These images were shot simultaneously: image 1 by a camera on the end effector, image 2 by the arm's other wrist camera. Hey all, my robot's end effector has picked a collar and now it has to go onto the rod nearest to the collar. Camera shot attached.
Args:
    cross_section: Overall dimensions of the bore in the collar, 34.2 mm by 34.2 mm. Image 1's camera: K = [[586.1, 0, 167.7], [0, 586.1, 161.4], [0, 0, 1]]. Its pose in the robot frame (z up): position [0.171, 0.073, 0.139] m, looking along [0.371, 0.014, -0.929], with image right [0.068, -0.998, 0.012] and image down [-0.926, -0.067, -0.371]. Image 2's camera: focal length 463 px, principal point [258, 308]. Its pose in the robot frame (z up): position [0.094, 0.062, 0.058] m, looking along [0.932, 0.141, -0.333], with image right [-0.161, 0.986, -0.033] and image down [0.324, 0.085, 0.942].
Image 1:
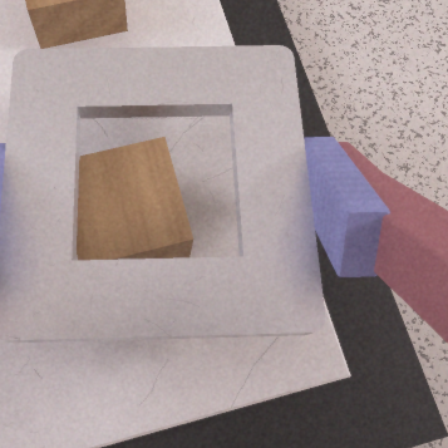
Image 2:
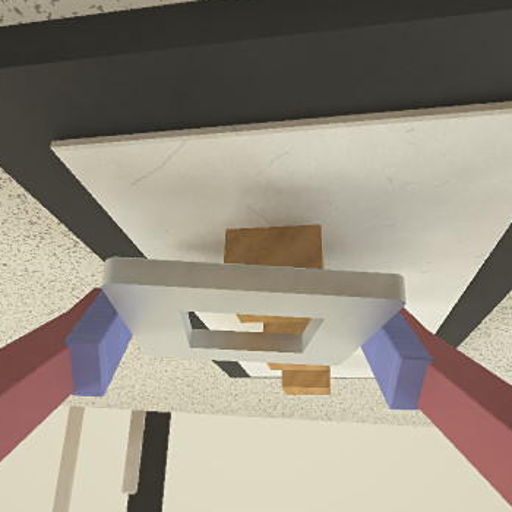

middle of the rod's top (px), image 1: [124, 199]
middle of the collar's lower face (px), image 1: [156, 187]
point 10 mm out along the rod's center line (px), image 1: [121, 183]
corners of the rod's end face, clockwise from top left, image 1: [57, 161], [164, 136], [193, 239], [79, 267]
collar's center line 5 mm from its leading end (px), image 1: [156, 179]
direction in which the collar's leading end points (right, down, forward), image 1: [-0.01, 0.37, 0.93]
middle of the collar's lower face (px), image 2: [250, 313]
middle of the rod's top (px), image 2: [277, 308]
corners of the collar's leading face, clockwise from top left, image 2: [101, 255], [408, 273], [338, 348], [149, 339]
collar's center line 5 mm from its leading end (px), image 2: [249, 331]
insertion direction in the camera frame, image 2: [0.03, -0.94, 0.33]
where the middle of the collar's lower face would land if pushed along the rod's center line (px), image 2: [250, 309]
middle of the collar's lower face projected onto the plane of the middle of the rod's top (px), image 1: [156, 189]
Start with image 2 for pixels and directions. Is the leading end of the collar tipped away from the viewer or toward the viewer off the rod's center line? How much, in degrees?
0°
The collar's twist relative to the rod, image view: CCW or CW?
CW
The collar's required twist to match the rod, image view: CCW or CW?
CCW
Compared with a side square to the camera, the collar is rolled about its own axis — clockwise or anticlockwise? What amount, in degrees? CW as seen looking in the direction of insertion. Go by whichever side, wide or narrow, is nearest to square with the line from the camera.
clockwise, 2°
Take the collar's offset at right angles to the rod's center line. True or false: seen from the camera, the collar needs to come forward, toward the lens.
True
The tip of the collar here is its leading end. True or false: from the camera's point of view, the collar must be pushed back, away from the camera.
False
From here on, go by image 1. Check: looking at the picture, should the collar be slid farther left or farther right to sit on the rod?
Farther left
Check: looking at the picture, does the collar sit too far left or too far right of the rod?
Too far right
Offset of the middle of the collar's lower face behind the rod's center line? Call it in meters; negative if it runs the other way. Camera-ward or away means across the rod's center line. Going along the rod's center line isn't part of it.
+0.0015
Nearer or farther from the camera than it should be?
farther
